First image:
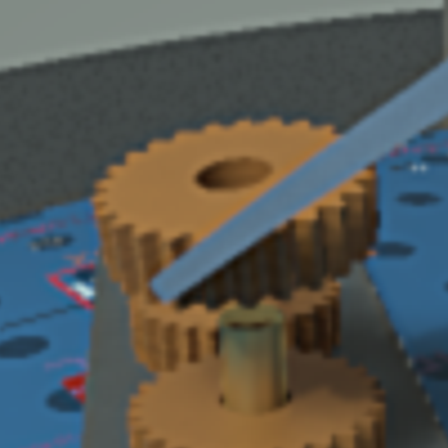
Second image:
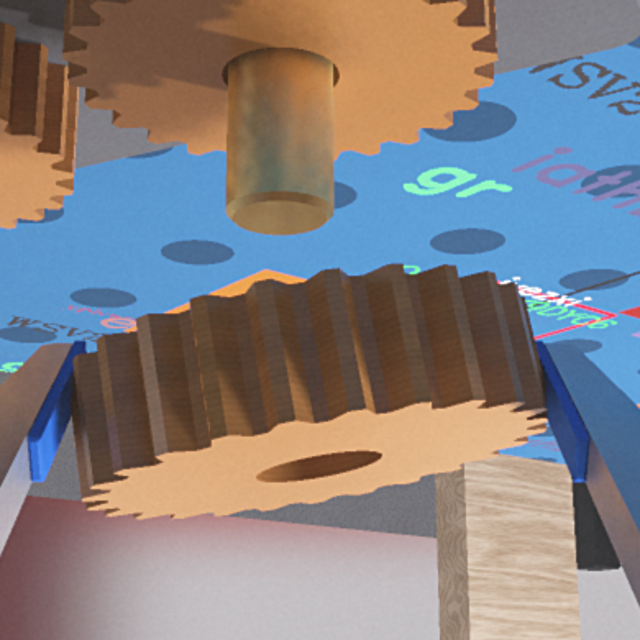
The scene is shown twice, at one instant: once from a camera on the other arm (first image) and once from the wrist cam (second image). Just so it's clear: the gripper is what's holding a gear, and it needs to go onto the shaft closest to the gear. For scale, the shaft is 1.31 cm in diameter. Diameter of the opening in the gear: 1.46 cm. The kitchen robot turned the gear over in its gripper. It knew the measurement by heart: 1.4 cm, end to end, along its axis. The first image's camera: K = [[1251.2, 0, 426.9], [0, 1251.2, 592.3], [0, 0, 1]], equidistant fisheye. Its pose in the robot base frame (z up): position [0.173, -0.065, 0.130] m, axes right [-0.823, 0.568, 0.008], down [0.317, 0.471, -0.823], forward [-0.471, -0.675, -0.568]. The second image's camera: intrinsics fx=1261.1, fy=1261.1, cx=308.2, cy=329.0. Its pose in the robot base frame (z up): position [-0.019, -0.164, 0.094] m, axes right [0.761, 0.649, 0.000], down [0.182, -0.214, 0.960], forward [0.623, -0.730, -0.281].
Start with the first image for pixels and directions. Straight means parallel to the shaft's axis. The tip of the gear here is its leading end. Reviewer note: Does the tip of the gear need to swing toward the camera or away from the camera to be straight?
The tip needs to swing 9° toward the camera.
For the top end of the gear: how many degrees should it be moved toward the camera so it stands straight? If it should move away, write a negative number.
-9°
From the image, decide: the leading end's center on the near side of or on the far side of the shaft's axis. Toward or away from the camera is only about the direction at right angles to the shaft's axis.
Near side
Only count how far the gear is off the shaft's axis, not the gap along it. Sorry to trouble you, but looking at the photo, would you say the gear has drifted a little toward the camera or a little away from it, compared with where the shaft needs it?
toward
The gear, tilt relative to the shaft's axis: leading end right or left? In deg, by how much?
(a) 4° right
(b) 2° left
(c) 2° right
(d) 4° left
a
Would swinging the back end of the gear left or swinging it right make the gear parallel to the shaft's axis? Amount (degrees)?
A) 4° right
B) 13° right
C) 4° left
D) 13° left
A
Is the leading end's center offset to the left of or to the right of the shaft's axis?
Left
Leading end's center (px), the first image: [242, 240]
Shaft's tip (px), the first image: [250, 313]
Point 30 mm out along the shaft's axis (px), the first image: [242, 167]
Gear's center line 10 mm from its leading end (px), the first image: [236, 193]
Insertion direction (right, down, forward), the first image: [-0.01, 0.82, 0.57]
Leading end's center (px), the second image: [297, 348]
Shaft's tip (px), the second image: [279, 218]
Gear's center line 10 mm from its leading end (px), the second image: [312, 431]
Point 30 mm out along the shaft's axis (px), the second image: [278, 466]
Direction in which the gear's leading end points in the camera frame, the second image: [-0.17, -0.94, 0.28]
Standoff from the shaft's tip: 16.1 mm
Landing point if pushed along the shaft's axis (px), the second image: [298, 218]
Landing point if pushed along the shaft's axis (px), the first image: [246, 317]
